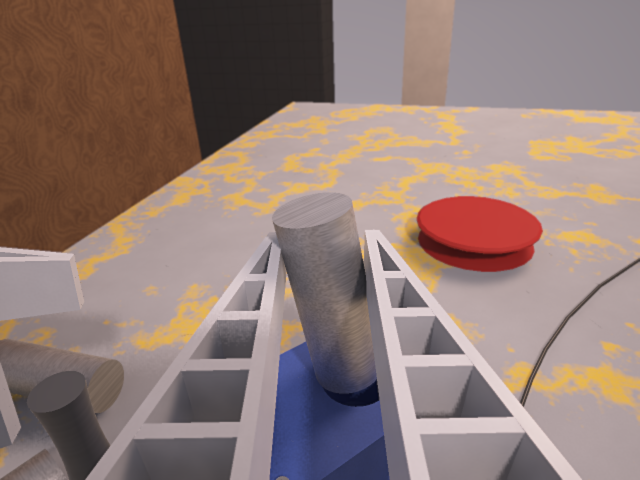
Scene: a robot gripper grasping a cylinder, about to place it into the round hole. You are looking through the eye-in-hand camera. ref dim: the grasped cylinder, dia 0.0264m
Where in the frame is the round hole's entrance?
(355, 378)

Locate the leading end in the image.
(348, 367)

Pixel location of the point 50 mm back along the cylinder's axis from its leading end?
(323, 258)

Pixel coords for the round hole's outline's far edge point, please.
(355, 353)

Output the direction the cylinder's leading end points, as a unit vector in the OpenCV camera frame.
[0.20, 0.87, 0.45]

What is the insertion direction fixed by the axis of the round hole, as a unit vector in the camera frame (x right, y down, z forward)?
[0.04, 0.87, 0.49]

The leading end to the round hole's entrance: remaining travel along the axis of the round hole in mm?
3.2 mm

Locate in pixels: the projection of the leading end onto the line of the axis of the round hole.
(355, 372)

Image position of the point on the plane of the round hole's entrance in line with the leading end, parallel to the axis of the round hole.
(348, 373)

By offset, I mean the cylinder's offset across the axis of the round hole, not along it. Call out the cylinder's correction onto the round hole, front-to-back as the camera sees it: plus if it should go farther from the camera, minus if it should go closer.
-2.6 mm

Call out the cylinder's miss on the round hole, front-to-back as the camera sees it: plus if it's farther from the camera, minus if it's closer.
+2.6 mm

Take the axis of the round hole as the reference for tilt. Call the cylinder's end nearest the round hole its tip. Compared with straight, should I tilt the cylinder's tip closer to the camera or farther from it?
Farther from the camera.

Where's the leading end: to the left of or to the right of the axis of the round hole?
Left

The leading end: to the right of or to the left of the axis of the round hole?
Left

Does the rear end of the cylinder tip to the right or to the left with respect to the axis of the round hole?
Left
